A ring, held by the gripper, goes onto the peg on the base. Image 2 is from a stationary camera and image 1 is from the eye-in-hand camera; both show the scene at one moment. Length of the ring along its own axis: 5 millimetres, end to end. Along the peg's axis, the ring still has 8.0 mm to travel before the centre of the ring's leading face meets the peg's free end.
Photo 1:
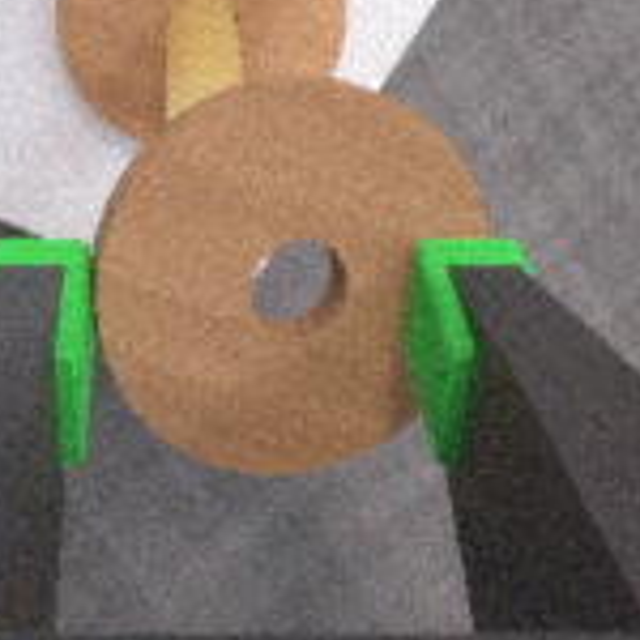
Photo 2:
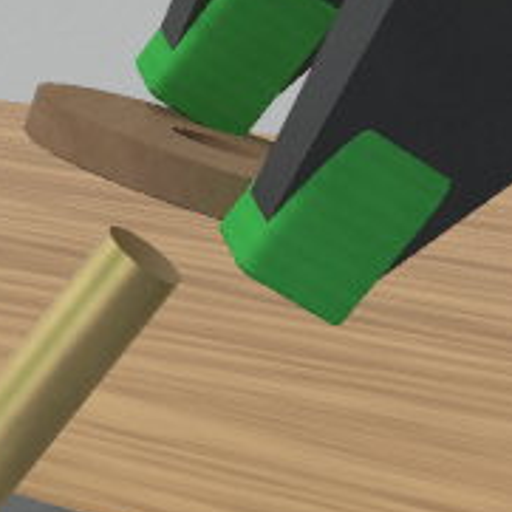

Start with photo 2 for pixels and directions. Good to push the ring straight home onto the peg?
Not yet. Swing the ring's back end 19.3° right and 5.1° toward the camera, pivoting on its leading end. Move the ring 8.6 mm toward the camera. Then guide it straight on.
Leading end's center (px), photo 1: (284, 274)
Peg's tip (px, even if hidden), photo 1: (211, 203)
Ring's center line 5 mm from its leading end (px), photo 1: (299, 288)
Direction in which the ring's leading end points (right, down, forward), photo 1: [-0.22, -0.34, 0.91]
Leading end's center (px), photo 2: (201, 186)
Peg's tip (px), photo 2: (145, 254)
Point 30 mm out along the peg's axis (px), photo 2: (314, 40)
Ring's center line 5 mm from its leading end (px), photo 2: (215, 144)
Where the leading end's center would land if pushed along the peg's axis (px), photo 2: (159, 240)
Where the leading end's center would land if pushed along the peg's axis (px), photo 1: (278, 235)
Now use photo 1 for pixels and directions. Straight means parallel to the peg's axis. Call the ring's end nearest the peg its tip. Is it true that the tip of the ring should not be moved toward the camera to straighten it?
No
